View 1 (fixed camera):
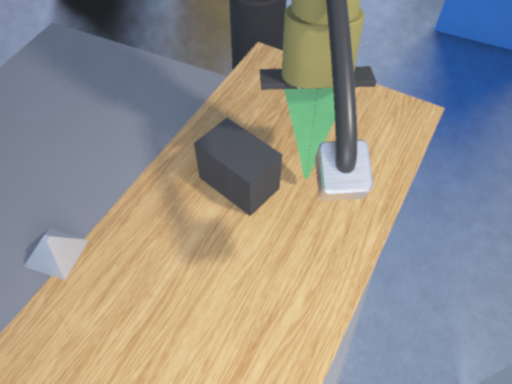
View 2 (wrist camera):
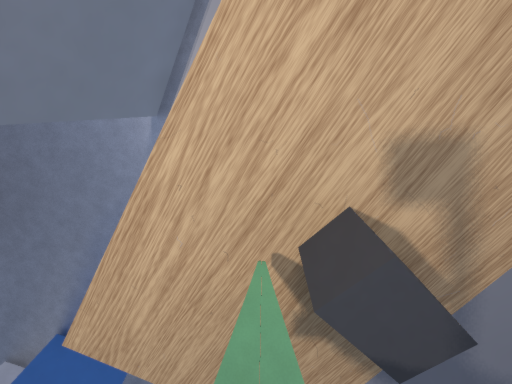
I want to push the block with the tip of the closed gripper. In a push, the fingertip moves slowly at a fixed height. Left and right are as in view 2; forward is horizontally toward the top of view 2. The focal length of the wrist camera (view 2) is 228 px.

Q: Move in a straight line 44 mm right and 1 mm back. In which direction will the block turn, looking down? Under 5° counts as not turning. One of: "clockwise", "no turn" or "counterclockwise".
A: clockwise

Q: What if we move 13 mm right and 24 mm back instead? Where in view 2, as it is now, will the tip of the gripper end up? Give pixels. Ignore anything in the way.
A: [278, 293]

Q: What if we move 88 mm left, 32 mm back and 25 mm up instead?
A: [126, 328]
